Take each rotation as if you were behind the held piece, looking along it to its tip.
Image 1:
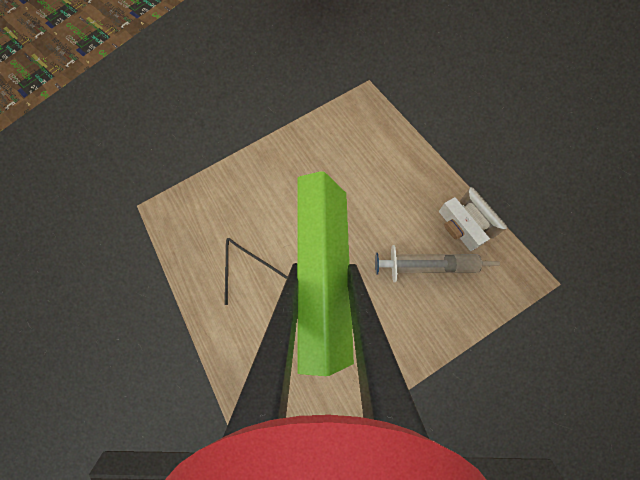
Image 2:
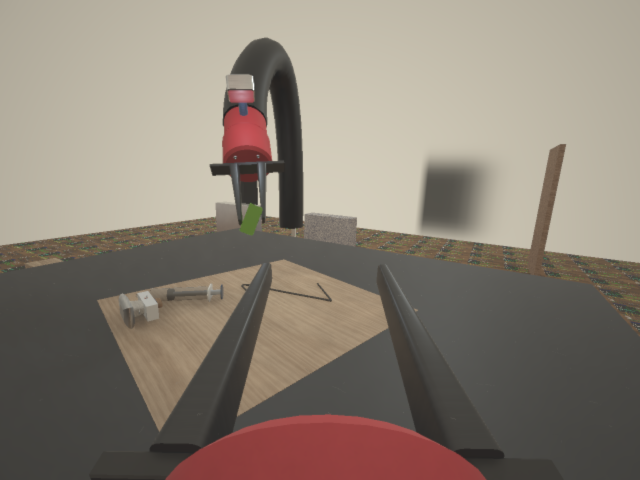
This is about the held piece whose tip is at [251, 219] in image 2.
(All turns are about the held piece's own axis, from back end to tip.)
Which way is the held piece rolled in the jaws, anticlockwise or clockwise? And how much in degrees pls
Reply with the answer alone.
Anticlockwise, 26°
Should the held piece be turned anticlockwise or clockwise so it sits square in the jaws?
Clockwise
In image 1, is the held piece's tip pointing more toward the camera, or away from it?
Away
